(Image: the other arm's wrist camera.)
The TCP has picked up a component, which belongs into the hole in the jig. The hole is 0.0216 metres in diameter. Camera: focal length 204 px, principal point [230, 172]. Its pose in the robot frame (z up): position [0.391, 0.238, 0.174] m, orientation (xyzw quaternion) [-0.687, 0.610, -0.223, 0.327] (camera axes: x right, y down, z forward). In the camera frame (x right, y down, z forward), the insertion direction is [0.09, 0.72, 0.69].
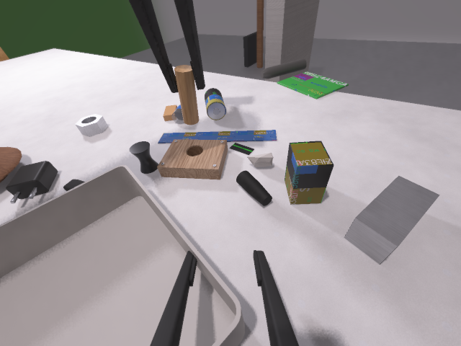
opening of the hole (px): [194, 150]
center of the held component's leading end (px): [191, 120]
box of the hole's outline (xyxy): [186, 145, 202, 155]
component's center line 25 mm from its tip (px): [188, 100]
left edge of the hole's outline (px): [186, 152]
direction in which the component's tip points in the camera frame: [-0.01, 0.67, 0.74]
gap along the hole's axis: 43.3 mm
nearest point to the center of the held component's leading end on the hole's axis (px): [186, 120]
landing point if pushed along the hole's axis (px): [198, 150]
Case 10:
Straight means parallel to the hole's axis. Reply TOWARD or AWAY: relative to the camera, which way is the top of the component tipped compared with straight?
TOWARD
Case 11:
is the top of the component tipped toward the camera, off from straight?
yes
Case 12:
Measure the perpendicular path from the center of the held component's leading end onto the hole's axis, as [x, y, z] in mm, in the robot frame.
[-0.4, 5.4, 0.0]
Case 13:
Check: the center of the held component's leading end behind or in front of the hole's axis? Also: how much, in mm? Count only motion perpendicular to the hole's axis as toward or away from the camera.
Unclear from this view: probably between 8.0 mm in front and 2.0 mm behind. A closer look or another angle would help.
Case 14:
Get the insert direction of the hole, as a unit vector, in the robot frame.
[0.00, 0.00, -1.00]
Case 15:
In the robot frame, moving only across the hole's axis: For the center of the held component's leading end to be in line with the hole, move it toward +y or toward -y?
+y
